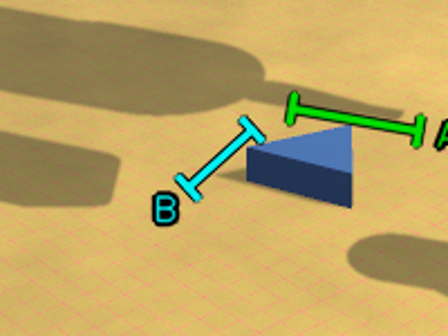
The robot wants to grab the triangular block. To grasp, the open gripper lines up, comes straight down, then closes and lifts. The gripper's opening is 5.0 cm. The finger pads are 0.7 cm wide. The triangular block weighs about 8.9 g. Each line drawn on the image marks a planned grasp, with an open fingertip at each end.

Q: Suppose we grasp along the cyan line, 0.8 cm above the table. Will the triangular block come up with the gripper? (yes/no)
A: no
